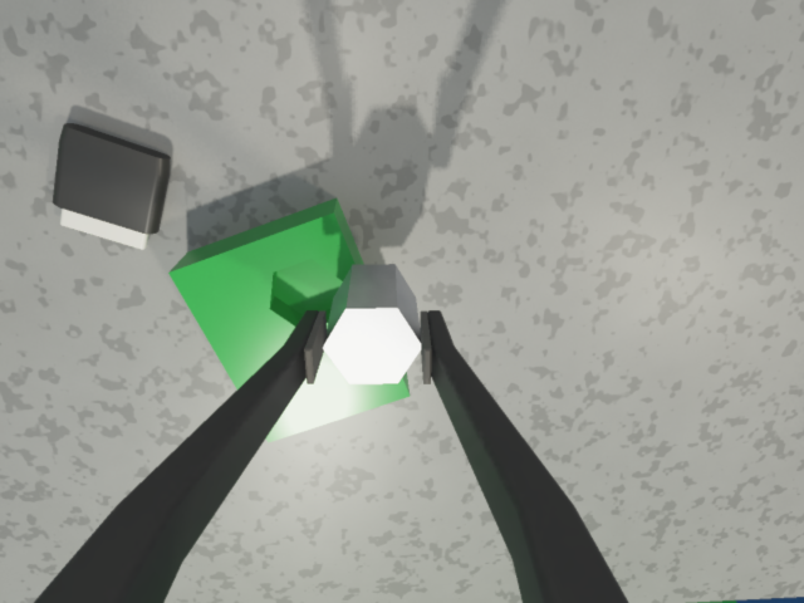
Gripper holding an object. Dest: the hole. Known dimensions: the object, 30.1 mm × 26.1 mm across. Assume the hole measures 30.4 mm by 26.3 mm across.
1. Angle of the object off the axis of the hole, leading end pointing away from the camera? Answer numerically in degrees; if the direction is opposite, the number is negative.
-1
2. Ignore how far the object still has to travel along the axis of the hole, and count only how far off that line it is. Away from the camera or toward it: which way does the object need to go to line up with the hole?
away
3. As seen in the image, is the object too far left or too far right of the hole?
Too far right
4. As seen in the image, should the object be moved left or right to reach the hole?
Left
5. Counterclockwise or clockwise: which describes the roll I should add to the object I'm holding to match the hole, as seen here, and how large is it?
Counterclockwise, 19°.
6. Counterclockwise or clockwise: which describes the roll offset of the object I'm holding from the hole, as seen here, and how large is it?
Clockwise, 19°.
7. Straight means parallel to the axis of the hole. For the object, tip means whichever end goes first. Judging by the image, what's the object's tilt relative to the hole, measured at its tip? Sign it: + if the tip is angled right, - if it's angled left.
2°
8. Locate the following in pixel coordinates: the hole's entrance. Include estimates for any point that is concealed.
(306, 296)
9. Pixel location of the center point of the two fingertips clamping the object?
(373, 326)
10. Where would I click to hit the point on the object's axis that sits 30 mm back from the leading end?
(373, 338)
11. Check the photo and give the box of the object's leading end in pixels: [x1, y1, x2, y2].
[335, 264, 413, 329]
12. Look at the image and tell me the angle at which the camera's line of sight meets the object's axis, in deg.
25°
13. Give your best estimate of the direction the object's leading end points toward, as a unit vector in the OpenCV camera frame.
[-0.03, -0.43, 0.90]
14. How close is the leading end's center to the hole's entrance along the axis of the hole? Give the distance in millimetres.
7.6 mm
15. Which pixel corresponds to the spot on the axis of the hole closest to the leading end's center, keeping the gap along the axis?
(304, 304)
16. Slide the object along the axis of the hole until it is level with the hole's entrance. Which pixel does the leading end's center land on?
(374, 289)
